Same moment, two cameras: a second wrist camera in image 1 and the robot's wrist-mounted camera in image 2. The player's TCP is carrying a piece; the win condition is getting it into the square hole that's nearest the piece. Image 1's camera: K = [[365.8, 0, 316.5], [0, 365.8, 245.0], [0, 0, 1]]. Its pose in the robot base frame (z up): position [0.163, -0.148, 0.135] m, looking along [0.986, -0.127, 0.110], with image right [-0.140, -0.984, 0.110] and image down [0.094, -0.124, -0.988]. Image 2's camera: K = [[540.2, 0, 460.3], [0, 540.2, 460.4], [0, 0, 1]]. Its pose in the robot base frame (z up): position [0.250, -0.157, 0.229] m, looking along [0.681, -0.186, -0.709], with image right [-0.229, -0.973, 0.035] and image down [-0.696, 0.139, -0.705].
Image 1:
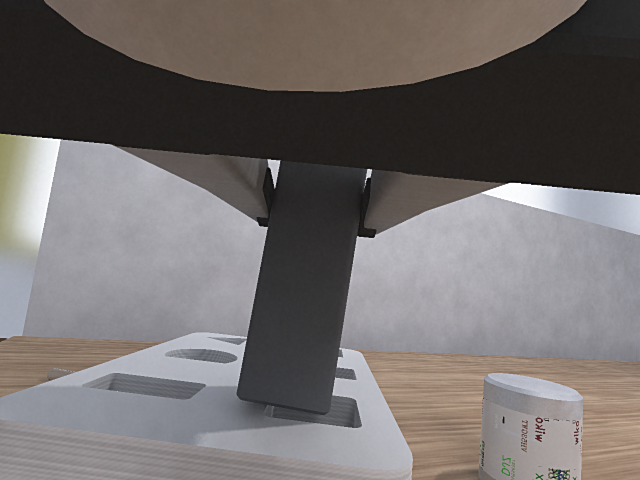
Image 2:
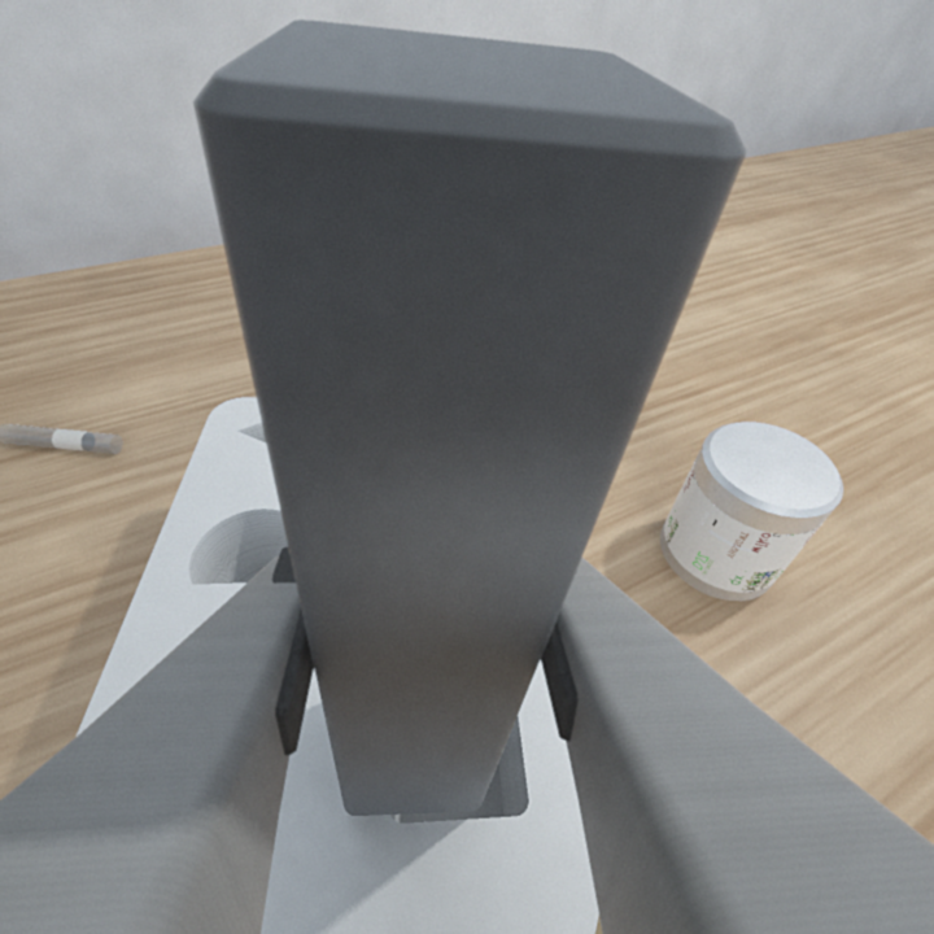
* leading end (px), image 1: (286, 395)
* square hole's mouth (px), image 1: (313, 406)
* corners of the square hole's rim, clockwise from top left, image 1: (276, 388), (355, 398), (362, 429), (261, 416)
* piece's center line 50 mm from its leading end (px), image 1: (311, 252)
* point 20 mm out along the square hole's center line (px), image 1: (320, 345)
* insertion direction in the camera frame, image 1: [-0.11, 0.99, -0.11]
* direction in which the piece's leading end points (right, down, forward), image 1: [-0.17, 0.98, -0.13]
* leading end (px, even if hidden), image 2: (414, 740)
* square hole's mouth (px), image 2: (456, 742)
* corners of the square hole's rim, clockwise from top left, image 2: (392, 680), (513, 675), (531, 815), (388, 824)
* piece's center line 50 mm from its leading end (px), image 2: (423, 628)
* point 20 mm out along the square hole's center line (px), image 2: (459, 710)
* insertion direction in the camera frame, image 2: [-0.03, 0.70, 0.71]
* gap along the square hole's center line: 2.1 mm
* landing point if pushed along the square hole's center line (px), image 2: (414, 743)
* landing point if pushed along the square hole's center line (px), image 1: (285, 402)
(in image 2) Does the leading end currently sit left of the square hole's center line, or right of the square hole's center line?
left
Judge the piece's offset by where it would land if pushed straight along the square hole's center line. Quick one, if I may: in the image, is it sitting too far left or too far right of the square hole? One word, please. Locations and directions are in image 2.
left
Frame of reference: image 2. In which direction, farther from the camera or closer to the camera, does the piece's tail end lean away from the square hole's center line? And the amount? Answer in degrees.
farther, 1 degree
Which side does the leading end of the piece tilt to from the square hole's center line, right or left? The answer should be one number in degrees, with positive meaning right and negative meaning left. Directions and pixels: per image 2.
-3
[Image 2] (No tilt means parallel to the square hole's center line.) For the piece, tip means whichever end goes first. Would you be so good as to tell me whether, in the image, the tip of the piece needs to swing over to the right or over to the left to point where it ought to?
It needs to swing 3° over to the right.
